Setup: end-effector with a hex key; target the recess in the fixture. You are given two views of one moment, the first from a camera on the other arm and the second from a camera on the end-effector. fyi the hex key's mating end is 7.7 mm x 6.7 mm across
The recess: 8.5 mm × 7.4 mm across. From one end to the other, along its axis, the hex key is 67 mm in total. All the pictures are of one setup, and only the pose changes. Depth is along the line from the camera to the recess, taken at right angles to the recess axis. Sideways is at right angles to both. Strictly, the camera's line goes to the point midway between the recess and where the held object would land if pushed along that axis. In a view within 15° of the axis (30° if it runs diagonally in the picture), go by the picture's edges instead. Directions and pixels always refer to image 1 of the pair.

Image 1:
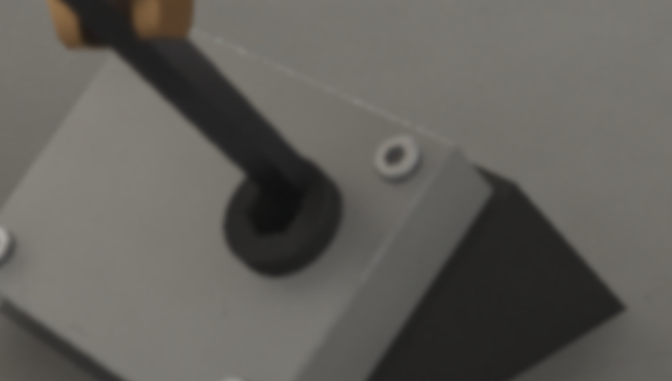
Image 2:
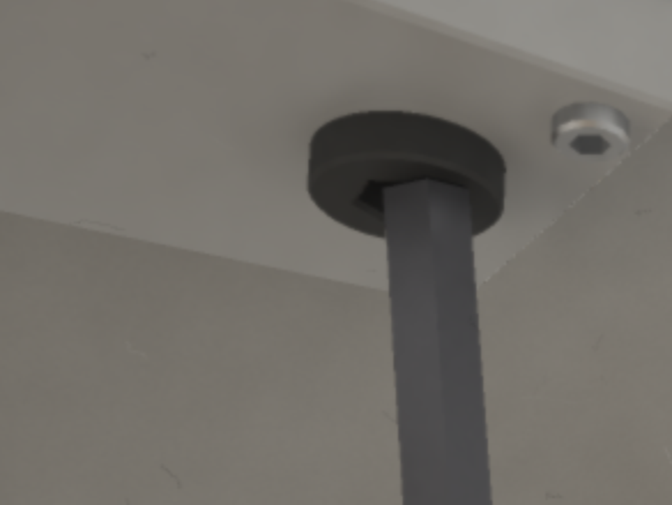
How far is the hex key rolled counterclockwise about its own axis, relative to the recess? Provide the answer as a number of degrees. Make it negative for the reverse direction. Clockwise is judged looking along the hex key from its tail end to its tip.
18

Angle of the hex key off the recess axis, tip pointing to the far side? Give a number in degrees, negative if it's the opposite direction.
8

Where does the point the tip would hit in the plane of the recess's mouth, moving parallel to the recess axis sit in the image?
(292, 183)

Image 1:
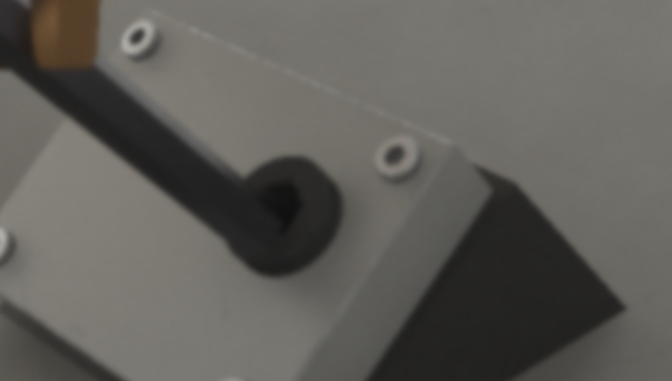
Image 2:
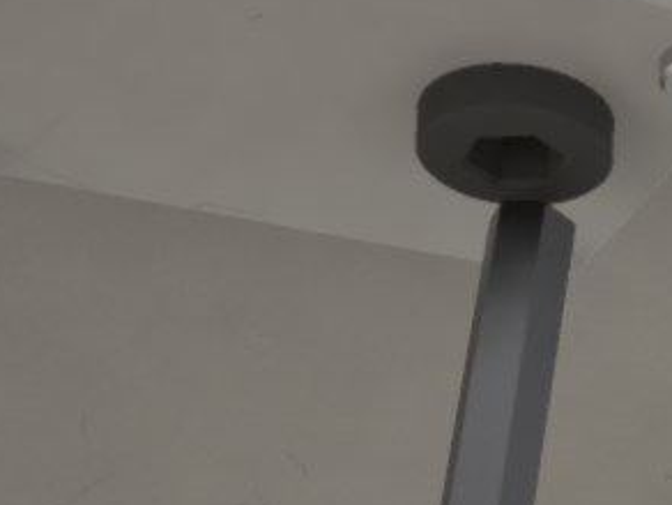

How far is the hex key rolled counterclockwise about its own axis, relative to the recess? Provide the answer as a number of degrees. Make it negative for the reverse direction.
2

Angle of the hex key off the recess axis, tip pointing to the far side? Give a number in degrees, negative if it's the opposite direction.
-7

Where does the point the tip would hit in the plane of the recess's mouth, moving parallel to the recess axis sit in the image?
(271, 241)
